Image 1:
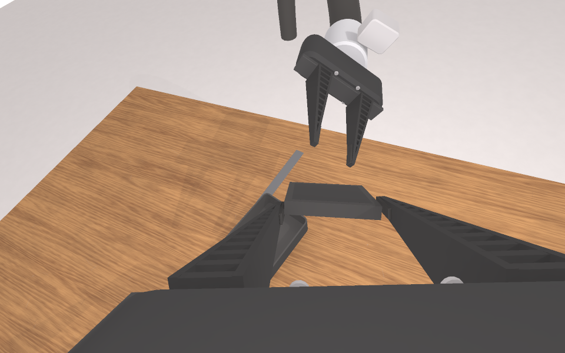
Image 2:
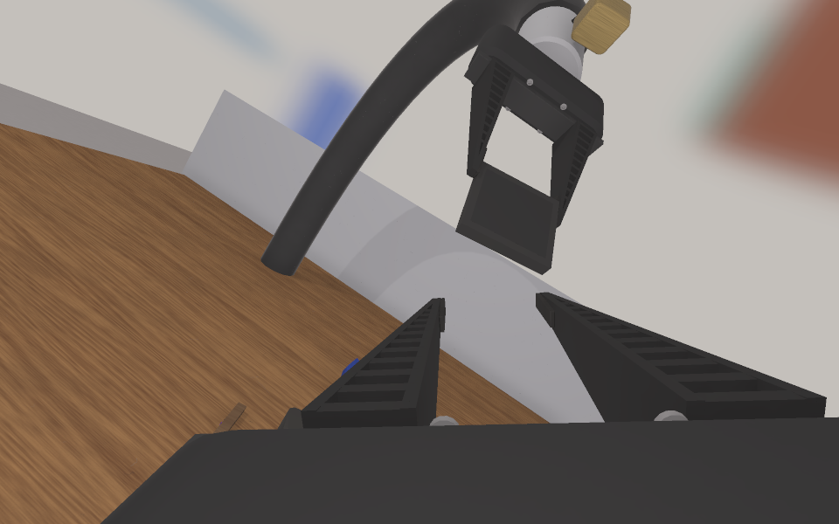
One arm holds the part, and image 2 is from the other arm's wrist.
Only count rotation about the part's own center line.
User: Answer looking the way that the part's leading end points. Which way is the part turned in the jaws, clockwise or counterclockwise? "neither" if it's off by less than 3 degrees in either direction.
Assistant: clockwise

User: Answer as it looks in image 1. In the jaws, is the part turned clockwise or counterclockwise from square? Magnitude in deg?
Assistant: clockwise, 6.5 degrees
